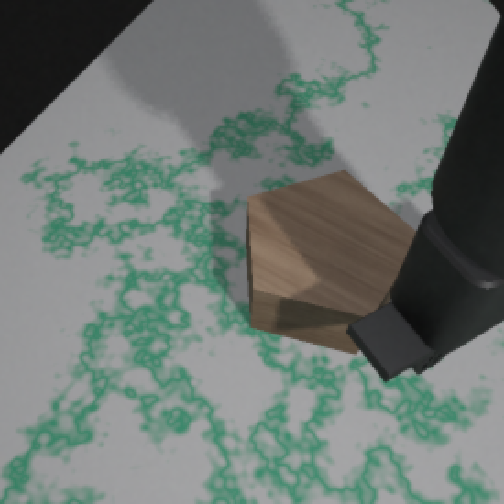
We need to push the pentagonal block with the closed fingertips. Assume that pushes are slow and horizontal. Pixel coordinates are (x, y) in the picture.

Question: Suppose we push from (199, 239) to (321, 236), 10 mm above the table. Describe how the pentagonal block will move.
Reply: It slides, and turns clockwise by about 45° (seen from above).
